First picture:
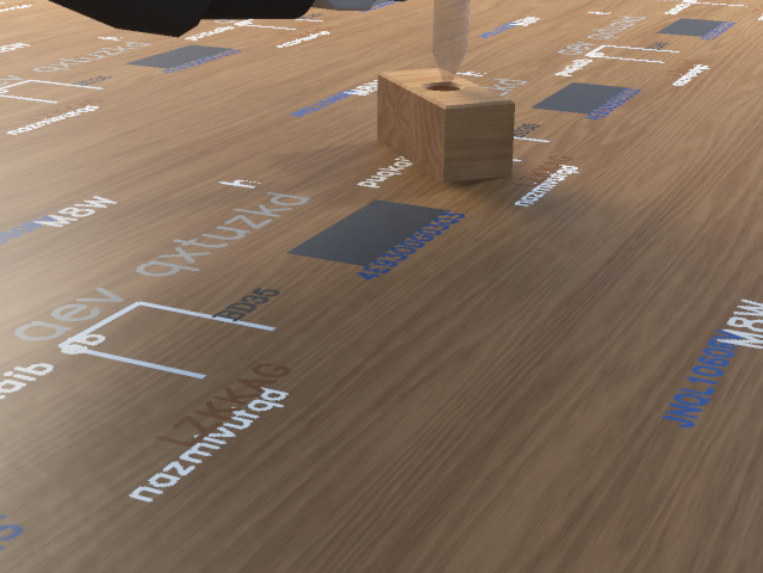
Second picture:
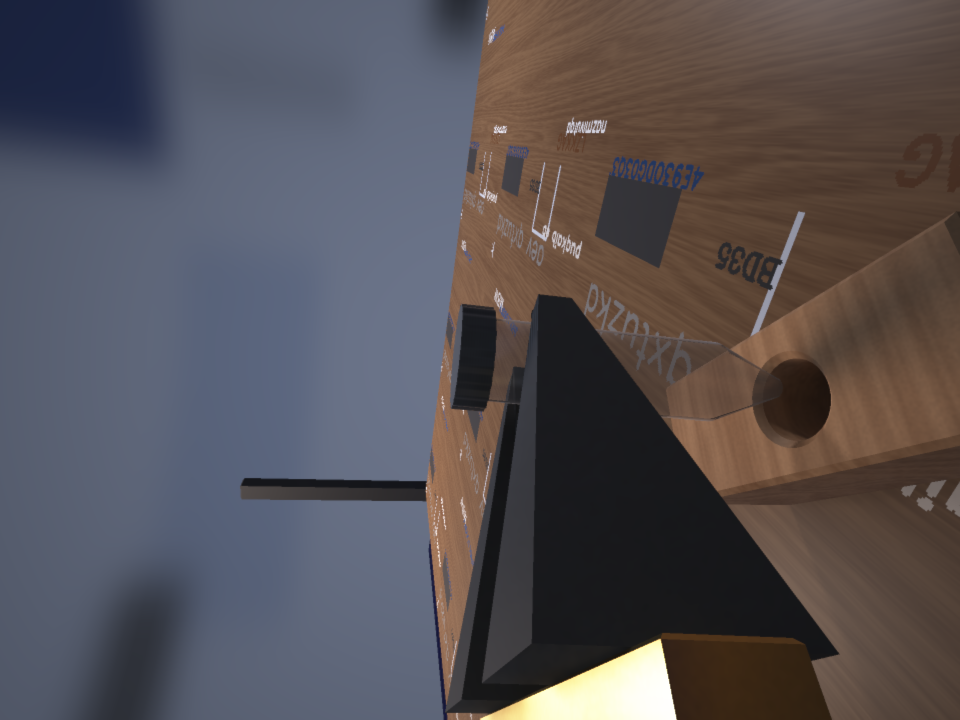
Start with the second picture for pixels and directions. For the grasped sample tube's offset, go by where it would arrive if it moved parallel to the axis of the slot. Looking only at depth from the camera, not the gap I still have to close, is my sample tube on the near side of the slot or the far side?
It's on the far side.
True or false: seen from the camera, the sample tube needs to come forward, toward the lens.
True
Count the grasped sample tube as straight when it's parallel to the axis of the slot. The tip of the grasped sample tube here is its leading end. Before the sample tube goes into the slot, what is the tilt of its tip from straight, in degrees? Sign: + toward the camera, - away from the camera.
+5.4°
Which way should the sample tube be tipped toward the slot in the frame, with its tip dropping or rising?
rising
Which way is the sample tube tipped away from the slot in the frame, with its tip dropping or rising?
dropping
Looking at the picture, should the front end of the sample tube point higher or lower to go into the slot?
higher
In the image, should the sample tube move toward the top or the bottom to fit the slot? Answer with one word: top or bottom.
bottom
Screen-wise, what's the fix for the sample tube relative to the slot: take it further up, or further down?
Take it further down on the screen.
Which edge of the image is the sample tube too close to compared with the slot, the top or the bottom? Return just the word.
top
